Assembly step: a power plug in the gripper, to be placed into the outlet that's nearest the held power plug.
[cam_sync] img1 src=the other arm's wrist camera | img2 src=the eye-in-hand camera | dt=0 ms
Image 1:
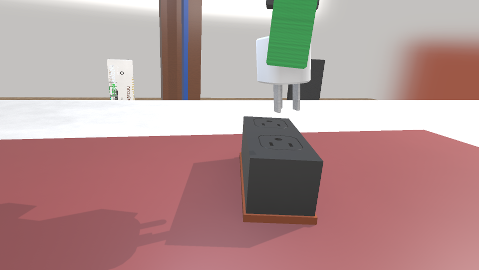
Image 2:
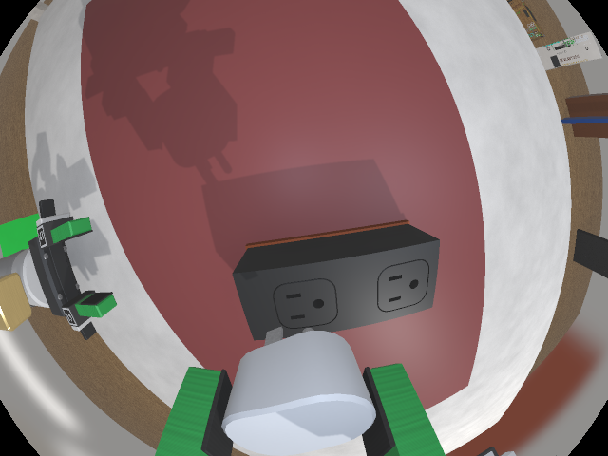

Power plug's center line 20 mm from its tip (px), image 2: (295, 373)
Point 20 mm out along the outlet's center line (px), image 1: (282, 112)
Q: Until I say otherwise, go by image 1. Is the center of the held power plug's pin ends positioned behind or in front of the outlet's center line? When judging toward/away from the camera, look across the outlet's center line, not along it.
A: In front
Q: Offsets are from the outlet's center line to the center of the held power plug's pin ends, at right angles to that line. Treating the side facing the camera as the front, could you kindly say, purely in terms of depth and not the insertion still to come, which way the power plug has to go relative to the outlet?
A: Toward the back
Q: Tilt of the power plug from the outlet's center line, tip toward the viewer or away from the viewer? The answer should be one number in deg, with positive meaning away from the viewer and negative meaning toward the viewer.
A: -1
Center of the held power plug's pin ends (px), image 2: (294, 337)
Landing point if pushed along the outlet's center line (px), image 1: (279, 144)
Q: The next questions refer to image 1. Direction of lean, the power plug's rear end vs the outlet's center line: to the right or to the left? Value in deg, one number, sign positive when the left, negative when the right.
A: 7
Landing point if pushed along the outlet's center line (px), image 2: (294, 305)
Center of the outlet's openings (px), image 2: (306, 305)
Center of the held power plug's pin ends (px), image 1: (283, 109)
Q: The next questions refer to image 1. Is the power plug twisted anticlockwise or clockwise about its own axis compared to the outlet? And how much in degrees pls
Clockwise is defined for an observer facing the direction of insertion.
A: 17° anticlockwise
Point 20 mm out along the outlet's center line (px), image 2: (308, 333)
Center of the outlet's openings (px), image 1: (279, 142)
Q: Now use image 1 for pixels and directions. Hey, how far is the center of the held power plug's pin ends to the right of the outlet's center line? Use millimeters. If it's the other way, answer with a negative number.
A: -0.1
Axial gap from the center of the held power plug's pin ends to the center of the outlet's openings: 22.8 mm
